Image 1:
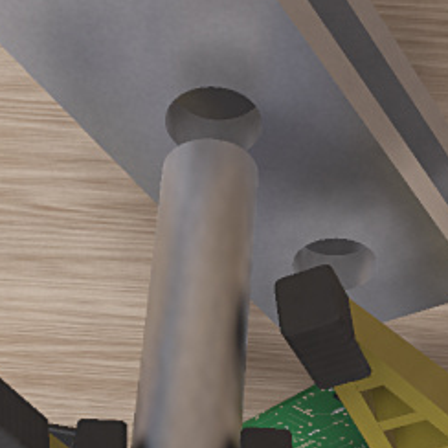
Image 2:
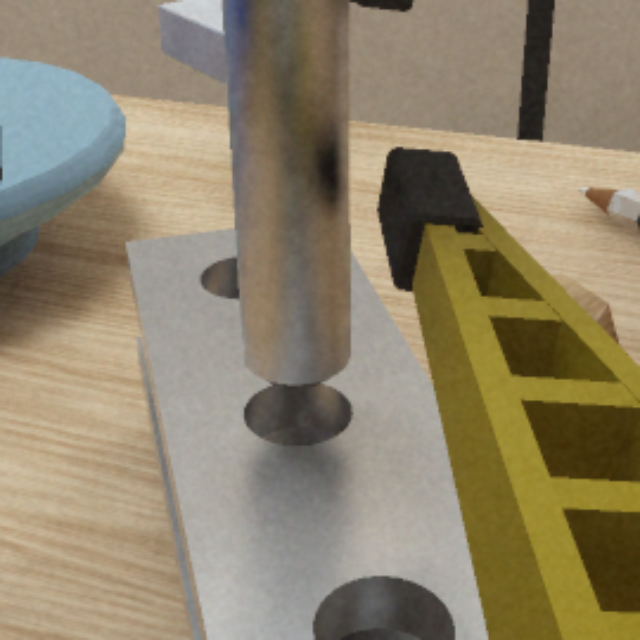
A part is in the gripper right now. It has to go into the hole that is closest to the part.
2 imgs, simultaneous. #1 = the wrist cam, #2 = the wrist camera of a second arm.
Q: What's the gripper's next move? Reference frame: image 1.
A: It's lined up and straight, so push it straight in.
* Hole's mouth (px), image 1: (213, 123)
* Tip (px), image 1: (211, 162)
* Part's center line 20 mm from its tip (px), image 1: (201, 275)
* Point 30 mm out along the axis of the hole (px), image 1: (198, 291)
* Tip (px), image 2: (297, 367)
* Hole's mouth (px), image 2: (298, 412)
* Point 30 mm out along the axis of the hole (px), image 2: (291, 203)
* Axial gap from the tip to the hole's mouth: 7 mm
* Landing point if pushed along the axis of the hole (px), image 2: (298, 413)
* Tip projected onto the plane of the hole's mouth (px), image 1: (214, 124)
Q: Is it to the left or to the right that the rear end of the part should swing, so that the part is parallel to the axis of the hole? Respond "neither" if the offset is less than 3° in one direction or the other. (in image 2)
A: neither
